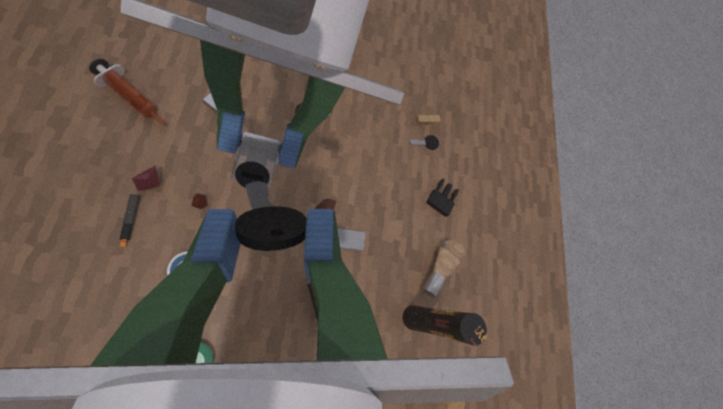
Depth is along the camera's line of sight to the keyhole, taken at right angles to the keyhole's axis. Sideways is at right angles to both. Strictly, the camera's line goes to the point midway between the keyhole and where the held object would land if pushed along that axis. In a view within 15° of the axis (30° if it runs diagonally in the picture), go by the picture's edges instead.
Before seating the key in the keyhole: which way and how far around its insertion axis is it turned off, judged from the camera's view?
counterclockwise 12°
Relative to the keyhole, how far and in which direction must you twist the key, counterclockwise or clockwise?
Twist it 12° clockwise.
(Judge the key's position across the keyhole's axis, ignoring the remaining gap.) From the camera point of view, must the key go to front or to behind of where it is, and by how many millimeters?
To behind, 3.9 mm
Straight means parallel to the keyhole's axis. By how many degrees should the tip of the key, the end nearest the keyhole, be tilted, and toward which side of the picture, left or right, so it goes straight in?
13° to the right
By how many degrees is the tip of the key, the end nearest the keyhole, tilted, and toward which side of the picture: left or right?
13° to the left
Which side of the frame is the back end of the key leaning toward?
Right
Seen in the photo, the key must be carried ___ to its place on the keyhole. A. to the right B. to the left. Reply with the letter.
B
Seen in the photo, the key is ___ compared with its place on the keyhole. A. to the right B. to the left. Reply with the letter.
A
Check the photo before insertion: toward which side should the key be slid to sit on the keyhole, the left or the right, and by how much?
The left, 2.3 mm
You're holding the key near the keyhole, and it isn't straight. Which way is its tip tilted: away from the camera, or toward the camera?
away
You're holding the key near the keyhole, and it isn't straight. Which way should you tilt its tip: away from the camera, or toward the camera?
toward
